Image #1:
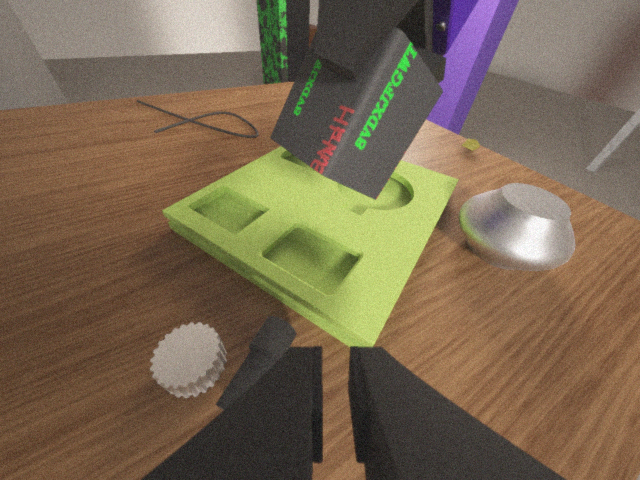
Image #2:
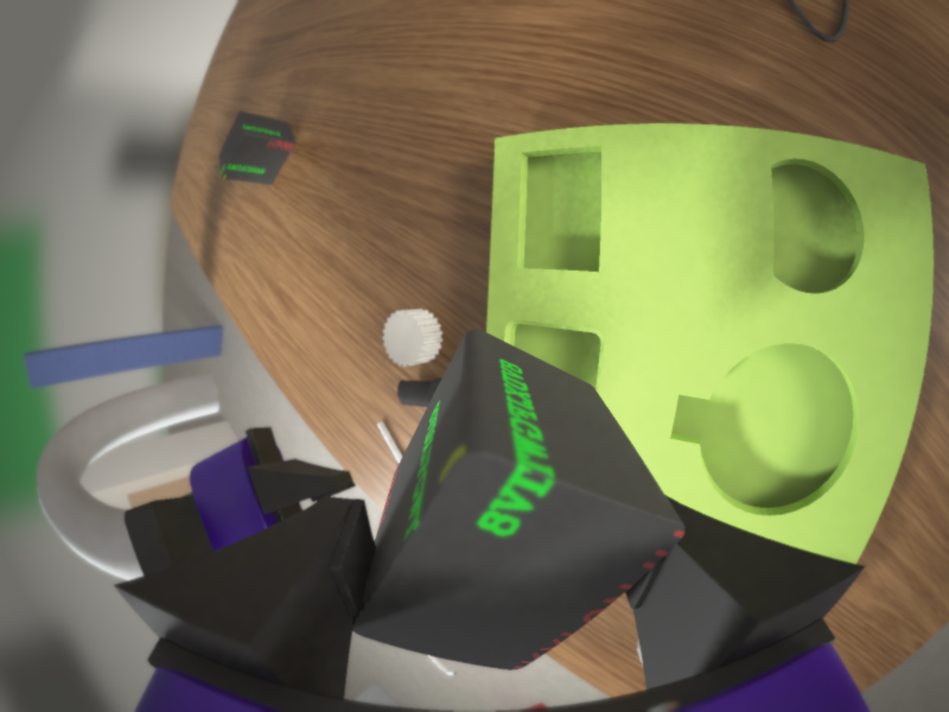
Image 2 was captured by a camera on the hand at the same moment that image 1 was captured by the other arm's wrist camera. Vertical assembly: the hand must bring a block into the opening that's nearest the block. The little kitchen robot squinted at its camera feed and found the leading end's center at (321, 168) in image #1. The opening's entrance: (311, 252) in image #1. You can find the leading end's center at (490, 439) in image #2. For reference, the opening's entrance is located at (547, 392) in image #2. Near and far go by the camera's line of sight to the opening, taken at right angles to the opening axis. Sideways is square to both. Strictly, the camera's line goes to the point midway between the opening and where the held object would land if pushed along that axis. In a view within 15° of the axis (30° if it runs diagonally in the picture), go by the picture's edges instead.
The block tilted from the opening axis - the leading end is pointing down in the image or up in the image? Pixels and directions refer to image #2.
up
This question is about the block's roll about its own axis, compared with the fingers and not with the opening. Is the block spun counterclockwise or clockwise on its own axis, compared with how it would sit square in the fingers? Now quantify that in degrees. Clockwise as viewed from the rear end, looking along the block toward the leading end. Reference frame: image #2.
clockwise, 27 degrees
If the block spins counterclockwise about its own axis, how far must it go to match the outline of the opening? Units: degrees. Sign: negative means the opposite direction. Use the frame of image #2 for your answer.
27
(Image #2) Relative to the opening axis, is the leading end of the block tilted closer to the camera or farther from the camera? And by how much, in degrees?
farther, 21 degrees
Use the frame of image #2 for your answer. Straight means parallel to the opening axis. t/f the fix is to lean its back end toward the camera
false
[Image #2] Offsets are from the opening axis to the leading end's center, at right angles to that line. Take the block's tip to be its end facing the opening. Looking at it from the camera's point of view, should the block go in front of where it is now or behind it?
behind
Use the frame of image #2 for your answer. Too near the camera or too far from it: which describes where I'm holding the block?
Too near the camera.
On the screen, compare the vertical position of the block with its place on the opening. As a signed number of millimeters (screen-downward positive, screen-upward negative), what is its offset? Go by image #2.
+3.7 mm
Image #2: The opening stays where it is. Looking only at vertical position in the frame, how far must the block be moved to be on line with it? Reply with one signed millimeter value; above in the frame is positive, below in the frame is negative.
+3.7 mm
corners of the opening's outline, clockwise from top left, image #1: (258, 252), (297, 219), (362, 252), (330, 295)
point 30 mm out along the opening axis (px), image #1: (313, 221)
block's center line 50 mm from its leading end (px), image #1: (369, 75)
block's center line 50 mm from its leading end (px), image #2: (499, 571)
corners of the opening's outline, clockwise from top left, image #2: (509, 323), (600, 334), (583, 462), (501, 441)
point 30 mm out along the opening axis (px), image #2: (518, 410)
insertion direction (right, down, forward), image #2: [0.54, -0.14, 0.83]
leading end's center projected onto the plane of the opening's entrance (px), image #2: (562, 393)
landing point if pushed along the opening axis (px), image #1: (316, 246)
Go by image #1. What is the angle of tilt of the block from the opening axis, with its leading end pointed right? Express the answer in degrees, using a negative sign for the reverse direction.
-25
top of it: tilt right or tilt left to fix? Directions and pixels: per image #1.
left
